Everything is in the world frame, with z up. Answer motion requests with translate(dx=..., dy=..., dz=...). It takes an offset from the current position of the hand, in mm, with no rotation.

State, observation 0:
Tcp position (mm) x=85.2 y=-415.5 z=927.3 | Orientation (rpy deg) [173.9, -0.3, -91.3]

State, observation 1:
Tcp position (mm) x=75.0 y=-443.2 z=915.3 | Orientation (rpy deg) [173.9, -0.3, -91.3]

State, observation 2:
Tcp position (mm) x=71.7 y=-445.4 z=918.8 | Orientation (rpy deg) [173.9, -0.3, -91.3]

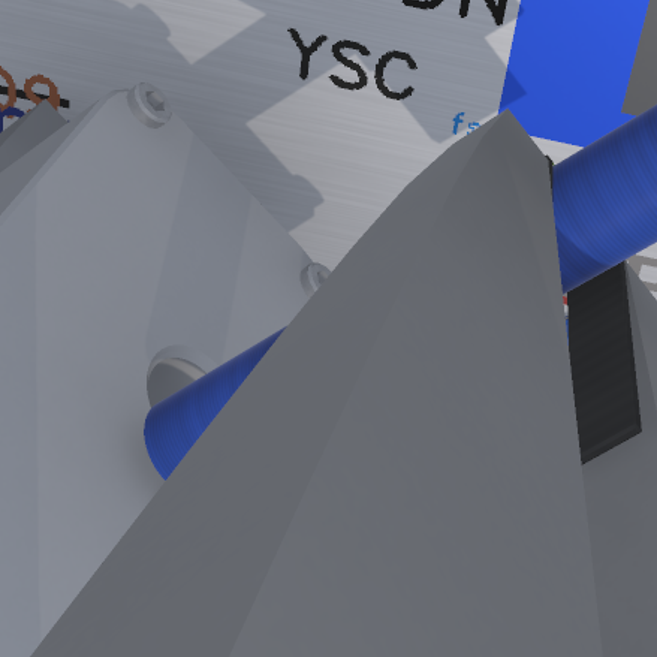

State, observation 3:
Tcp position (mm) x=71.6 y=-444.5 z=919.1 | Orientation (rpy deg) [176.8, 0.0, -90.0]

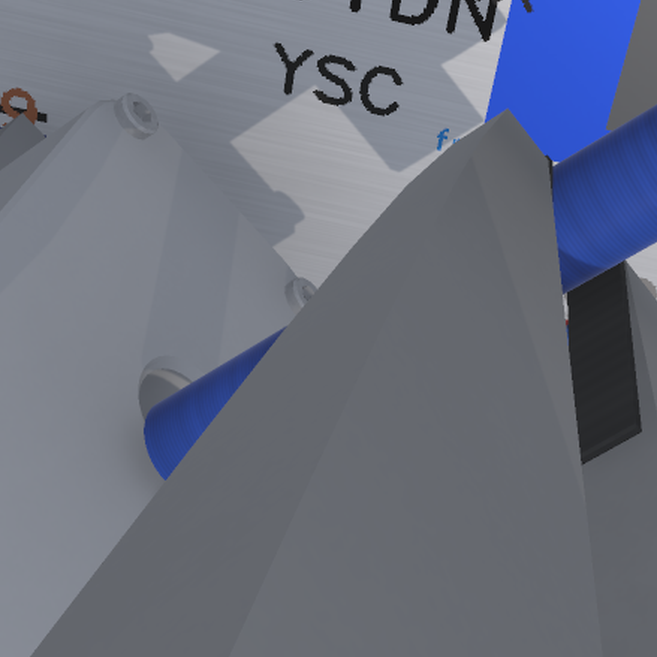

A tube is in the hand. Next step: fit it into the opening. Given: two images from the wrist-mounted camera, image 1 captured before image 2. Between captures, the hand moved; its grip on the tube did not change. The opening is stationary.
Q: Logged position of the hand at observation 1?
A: x=75.0 y=-443.2 z=915.3
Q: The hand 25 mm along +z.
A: translate(dx=0.0, dy=0.0, dz=25.0)
